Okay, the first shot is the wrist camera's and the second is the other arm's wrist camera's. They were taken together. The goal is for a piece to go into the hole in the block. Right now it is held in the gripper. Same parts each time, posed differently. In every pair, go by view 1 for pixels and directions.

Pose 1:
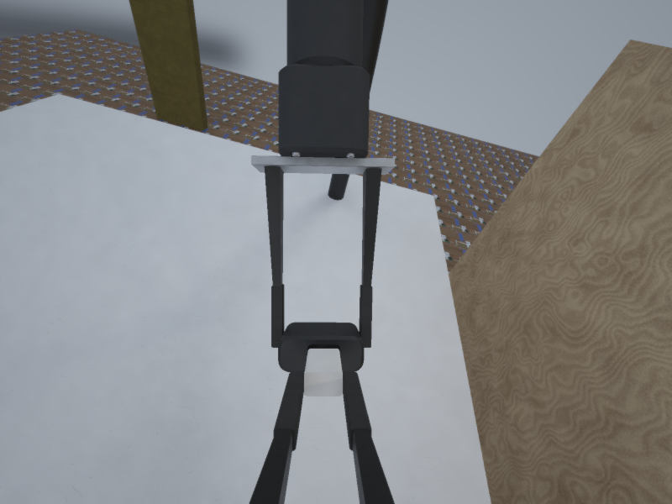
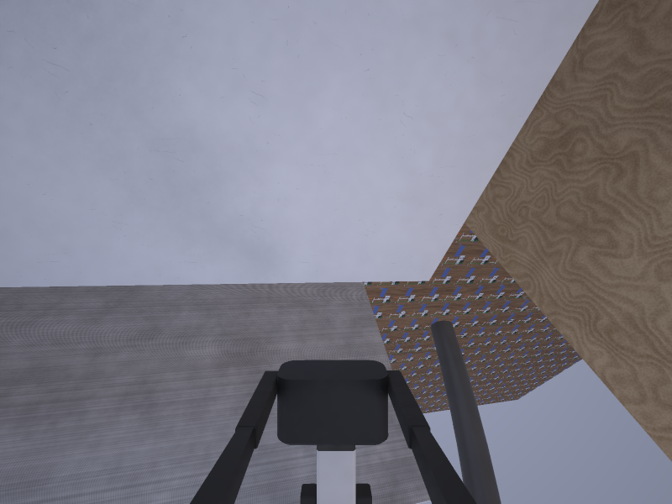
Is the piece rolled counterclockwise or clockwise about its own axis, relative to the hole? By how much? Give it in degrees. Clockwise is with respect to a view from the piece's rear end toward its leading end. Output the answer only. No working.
0.0 degrees
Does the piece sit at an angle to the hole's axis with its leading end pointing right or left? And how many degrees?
0.0 degrees
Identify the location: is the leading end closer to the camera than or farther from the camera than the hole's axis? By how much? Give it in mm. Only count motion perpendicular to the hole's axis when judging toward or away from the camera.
0.0 mm
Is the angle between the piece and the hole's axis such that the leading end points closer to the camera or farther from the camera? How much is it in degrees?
0.0 degrees

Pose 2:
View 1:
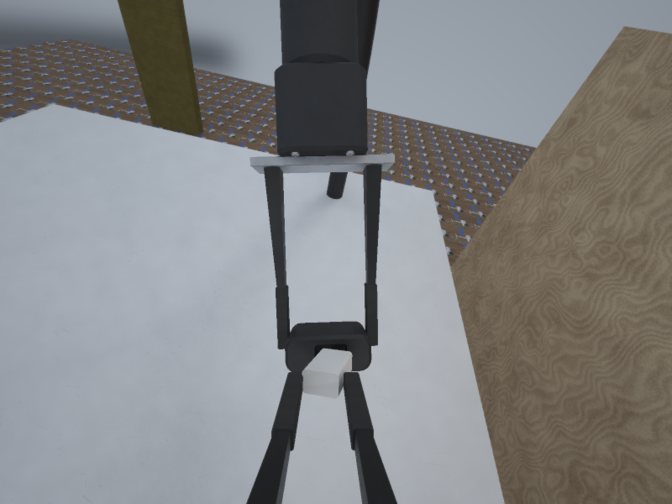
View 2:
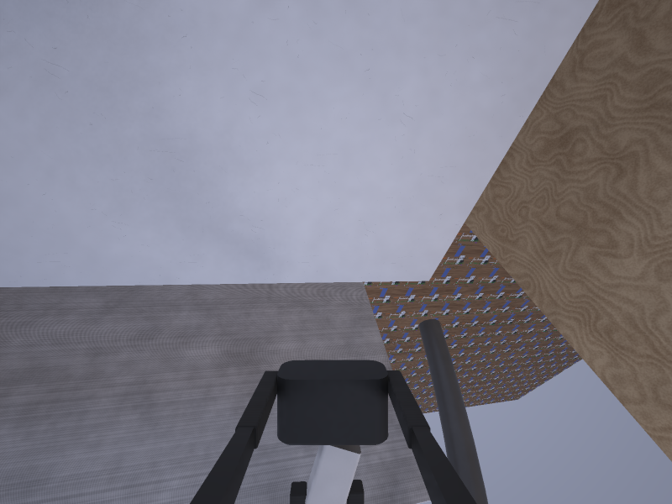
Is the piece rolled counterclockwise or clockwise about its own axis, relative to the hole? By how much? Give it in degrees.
2.3 degrees clockwise
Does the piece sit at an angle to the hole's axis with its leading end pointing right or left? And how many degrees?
17.7 degrees right
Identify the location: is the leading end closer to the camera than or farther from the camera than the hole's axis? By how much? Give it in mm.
1.2 mm farther
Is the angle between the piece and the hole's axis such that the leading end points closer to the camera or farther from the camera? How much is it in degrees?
2.5 degrees farther

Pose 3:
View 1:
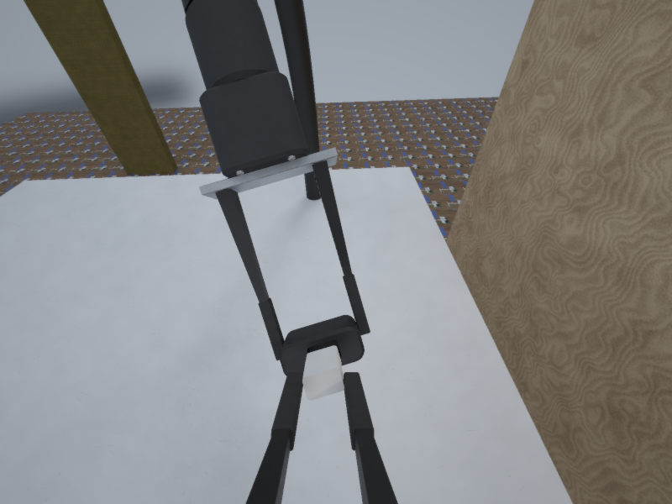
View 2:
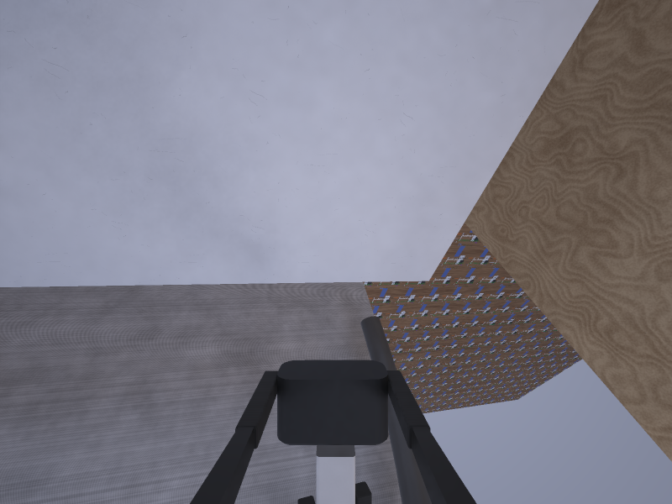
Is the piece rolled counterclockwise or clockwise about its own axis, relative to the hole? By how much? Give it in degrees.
0.0 degrees
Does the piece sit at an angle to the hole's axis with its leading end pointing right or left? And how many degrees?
0.3 degrees right
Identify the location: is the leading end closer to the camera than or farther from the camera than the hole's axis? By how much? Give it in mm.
0.1 mm farther
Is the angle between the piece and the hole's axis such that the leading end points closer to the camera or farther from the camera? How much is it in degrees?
0.2 degrees farther

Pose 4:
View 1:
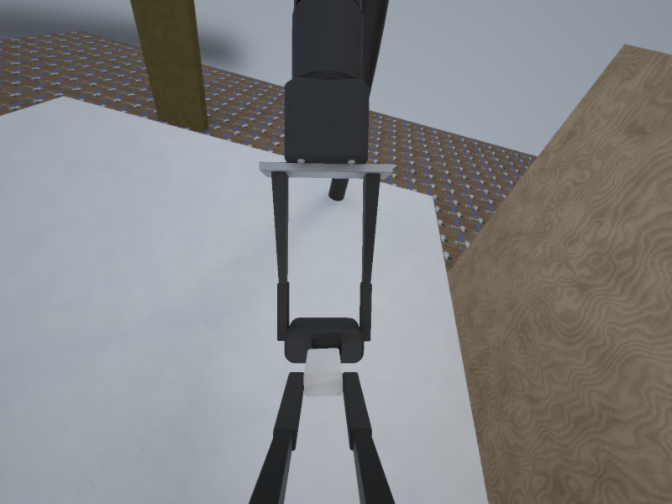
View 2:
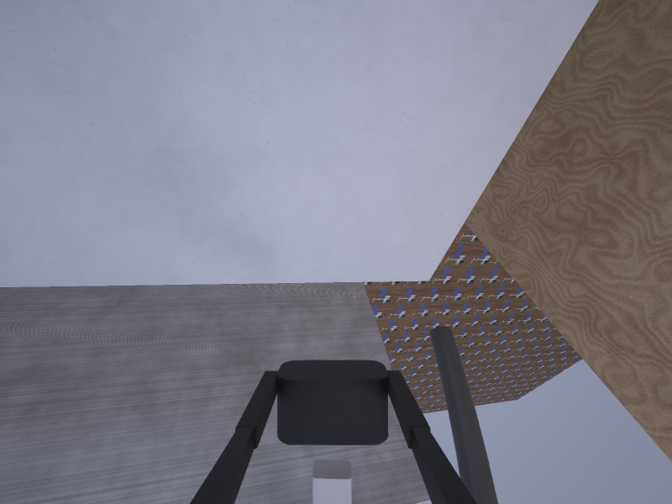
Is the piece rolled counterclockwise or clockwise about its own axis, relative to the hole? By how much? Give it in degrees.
2.6 degrees counterclockwise
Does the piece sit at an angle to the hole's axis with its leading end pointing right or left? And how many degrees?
0.0 degrees
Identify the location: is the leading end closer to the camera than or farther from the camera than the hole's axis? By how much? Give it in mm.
0.1 mm closer
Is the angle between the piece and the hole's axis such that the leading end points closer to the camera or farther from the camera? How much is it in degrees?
0.0 degrees

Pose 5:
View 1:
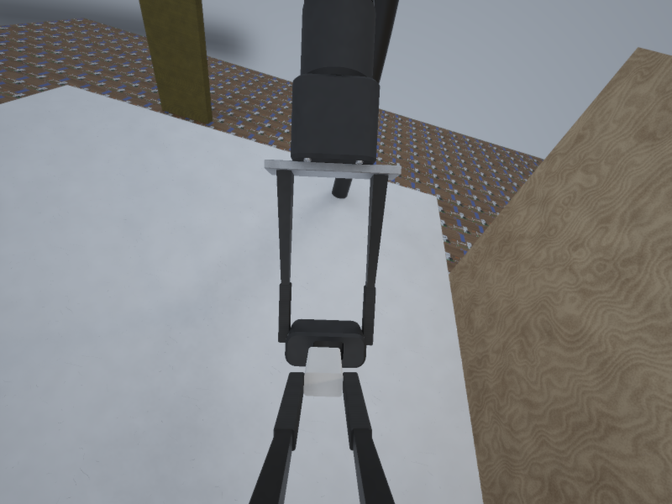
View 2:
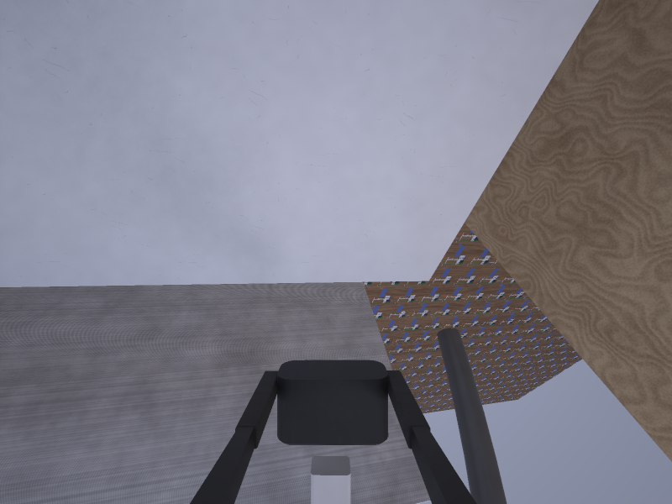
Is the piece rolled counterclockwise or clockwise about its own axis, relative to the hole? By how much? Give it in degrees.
0.1 degrees clockwise
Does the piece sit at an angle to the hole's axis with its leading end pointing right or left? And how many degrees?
0.4 degrees right
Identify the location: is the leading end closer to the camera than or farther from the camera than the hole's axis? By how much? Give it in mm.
2.3 mm closer
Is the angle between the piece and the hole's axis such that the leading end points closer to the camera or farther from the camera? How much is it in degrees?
1.3 degrees closer
